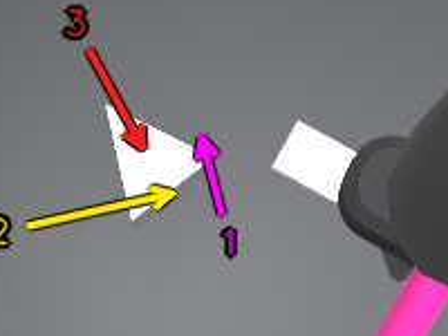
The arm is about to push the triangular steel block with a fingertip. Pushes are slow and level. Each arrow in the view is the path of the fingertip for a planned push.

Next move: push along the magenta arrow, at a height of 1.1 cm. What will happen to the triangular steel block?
It slides, and turns counterclockwise by about 50° (seen from above).
